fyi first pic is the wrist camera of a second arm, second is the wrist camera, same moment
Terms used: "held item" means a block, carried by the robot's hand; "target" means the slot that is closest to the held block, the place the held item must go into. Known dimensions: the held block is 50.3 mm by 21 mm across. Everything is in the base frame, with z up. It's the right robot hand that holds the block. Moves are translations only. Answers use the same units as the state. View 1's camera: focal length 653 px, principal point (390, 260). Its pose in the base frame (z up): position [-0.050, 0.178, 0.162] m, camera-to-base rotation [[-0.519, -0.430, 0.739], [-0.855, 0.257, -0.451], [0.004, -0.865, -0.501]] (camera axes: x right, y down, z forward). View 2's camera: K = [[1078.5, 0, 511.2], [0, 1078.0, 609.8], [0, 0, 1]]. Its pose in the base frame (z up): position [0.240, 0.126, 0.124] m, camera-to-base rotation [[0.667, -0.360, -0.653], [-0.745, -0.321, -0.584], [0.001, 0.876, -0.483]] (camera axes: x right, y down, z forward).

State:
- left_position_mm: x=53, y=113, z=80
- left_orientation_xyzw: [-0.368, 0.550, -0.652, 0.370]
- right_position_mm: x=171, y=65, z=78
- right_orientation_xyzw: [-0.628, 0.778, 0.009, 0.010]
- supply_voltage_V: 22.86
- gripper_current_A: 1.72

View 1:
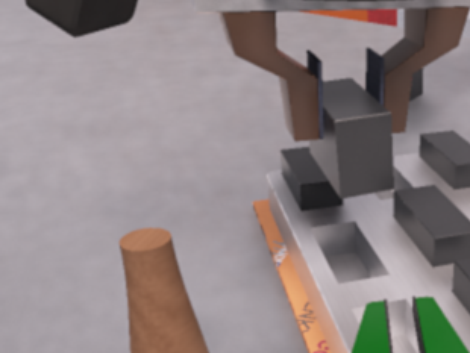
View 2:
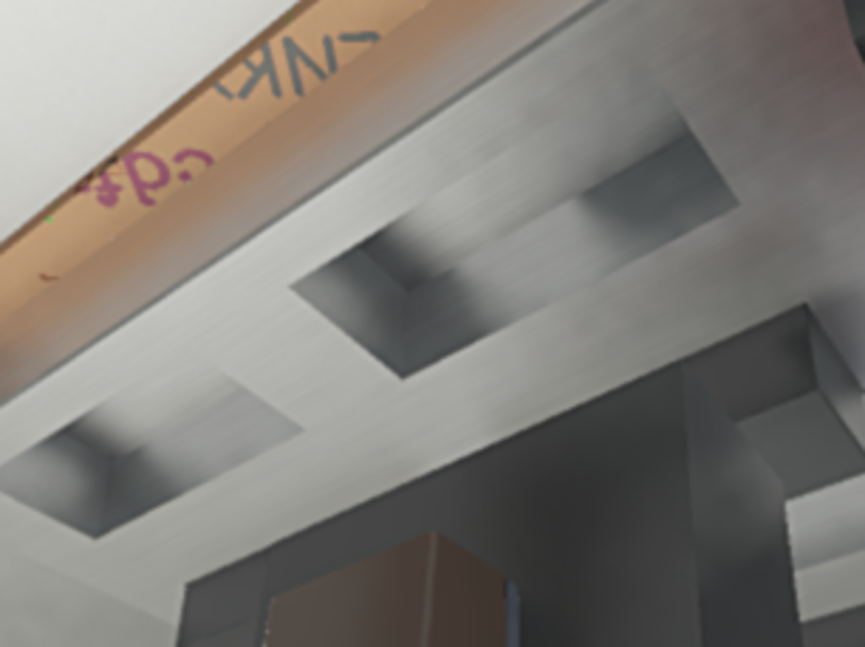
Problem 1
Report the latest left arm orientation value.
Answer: [-0.368, 0.550, -0.652, 0.370]
